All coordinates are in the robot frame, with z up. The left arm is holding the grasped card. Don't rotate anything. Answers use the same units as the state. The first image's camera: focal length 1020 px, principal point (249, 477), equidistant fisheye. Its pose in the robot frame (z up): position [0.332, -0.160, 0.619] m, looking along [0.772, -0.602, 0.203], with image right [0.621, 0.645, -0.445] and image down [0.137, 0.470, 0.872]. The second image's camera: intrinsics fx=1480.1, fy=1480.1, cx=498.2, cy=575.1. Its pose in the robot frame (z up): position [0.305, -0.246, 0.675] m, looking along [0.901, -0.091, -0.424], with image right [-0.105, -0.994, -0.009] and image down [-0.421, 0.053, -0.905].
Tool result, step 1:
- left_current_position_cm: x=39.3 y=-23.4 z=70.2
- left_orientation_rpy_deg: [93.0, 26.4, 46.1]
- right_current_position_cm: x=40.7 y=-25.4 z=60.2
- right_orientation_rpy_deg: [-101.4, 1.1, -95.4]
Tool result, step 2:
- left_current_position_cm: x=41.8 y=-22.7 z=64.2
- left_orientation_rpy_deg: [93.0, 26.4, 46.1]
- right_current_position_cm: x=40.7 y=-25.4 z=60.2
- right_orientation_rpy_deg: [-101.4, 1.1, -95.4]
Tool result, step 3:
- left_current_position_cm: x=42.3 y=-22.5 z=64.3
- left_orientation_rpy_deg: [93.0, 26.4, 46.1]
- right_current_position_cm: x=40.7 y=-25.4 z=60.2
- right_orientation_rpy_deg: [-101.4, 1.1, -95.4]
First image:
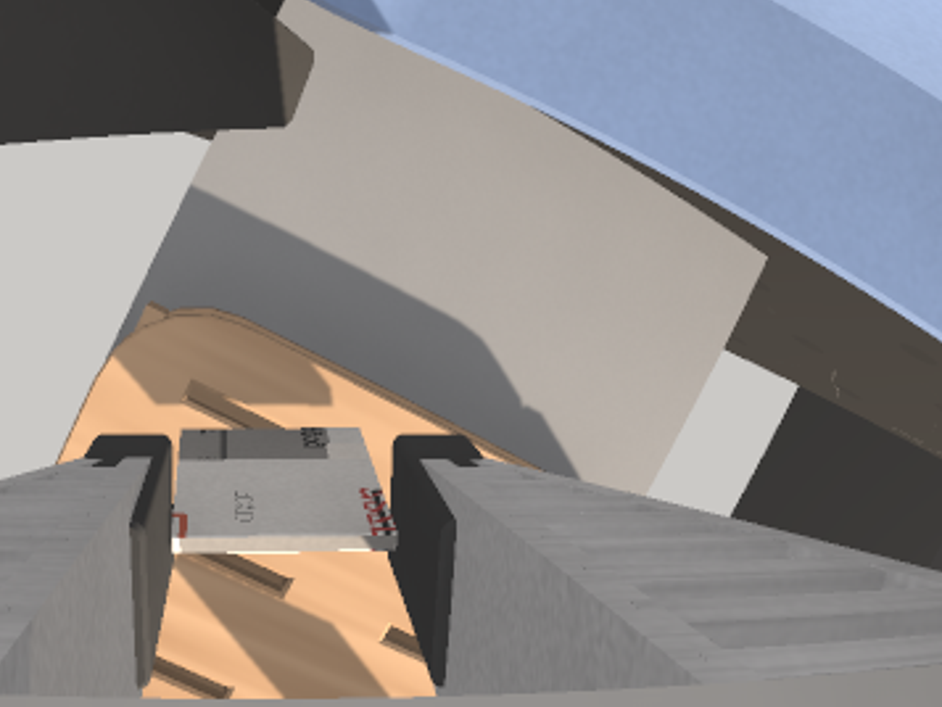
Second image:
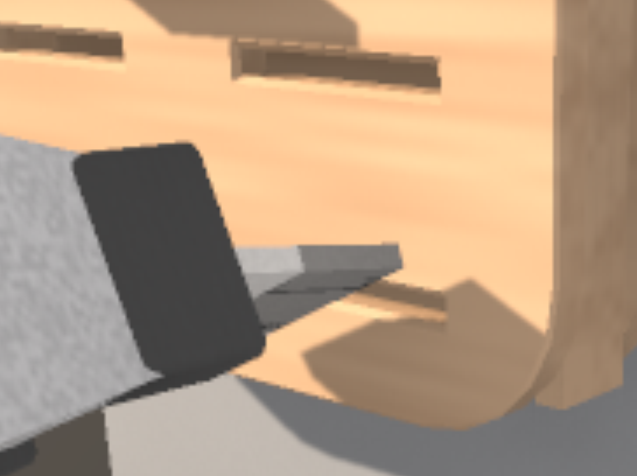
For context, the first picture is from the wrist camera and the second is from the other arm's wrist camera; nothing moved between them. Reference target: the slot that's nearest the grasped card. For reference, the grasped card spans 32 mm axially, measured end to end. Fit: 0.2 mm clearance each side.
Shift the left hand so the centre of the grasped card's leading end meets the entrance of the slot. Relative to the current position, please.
x=0.2 y=-0.2 z=0.0
